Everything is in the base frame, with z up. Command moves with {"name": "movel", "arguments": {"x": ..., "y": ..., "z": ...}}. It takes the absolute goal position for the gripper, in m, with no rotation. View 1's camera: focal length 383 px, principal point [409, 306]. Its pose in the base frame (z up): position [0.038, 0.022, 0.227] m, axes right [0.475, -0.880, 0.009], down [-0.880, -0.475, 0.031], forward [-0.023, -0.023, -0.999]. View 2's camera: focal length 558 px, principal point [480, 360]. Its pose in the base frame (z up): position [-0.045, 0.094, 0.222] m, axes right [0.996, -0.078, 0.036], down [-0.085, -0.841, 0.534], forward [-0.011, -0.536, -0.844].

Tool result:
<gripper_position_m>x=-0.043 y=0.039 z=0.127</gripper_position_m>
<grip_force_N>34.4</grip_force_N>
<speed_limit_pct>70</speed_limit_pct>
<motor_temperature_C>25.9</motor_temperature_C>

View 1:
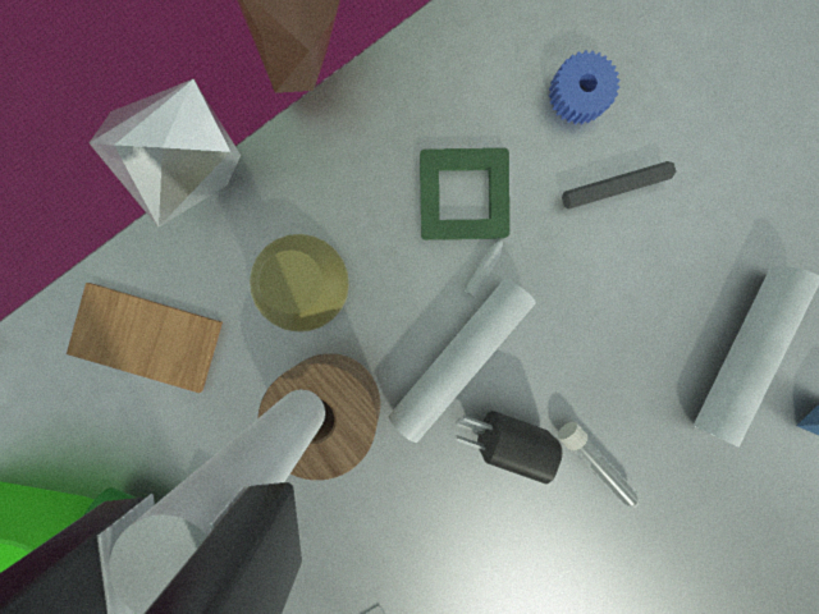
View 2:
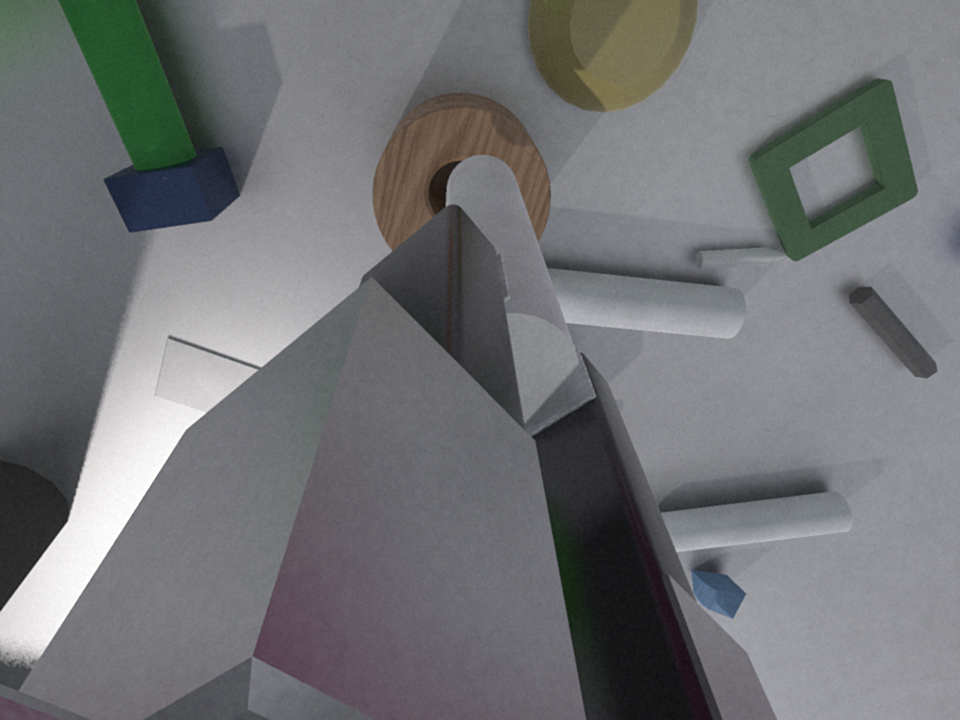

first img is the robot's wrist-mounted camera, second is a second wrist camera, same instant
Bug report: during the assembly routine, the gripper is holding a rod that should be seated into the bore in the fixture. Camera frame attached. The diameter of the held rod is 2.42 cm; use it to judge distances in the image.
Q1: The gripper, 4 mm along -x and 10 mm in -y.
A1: {"name": "movel", "arguments": {"x": -0.047, "y": 0.029, "z": 0.127}}
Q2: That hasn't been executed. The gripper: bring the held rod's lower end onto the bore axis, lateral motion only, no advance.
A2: {"name": "movel", "arguments": {"x": -0.051, "y": 0.033, "z": 0.127}}
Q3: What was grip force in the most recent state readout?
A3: 34.4 N
